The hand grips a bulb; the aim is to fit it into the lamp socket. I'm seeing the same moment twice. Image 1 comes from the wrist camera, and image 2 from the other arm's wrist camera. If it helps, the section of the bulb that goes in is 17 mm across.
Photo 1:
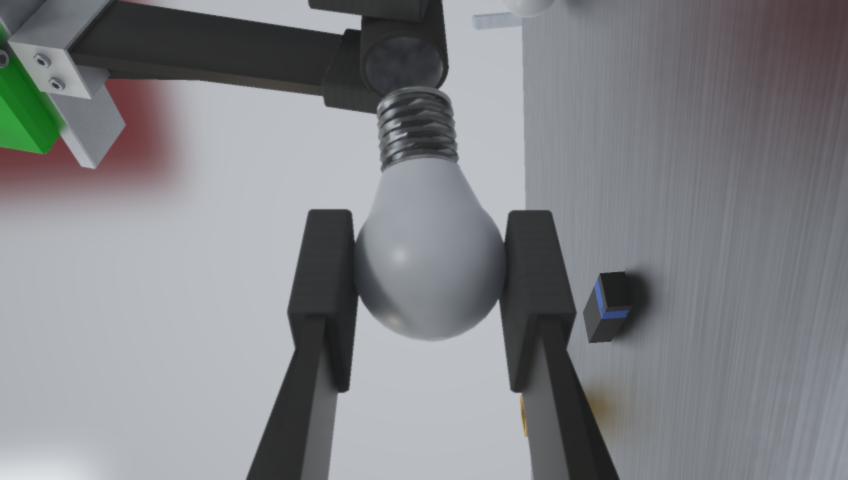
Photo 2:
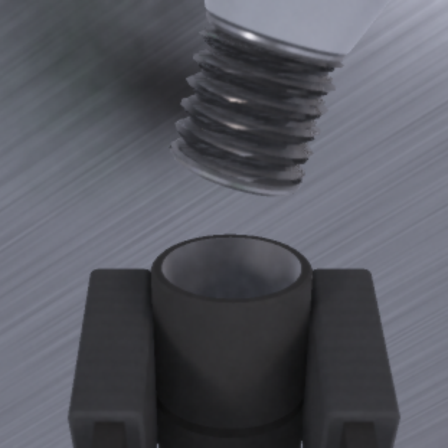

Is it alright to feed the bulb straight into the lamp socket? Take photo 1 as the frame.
Not yet. Tilt the bulb's tail end 2.6° left and 16.1° to the near side, pivoting on its leading end. Shift the bulb 1.9 mm left. Then slide it straight in.
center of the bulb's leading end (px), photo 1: (414, 106)
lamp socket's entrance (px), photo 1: (404, 69)
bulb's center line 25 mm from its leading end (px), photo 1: (424, 211)
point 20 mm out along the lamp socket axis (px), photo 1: (406, 131)
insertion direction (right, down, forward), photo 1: [-0.04, -0.82, 0.58]
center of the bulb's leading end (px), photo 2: (234, 170)
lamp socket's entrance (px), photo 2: (231, 265)
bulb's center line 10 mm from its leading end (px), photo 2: (259, 89)
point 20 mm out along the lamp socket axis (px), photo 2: (233, 108)
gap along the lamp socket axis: 11.9 mm
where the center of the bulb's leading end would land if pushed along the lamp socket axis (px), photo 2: (233, 259)
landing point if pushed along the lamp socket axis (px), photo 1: (412, 70)
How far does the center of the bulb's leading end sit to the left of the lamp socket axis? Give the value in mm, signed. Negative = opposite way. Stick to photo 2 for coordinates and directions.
-0.2
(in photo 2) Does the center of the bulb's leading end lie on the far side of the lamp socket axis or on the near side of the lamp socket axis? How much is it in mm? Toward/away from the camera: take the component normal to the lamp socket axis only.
1.9 mm to the far side
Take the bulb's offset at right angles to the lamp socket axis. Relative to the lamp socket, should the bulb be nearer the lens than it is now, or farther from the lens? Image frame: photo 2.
Nearer
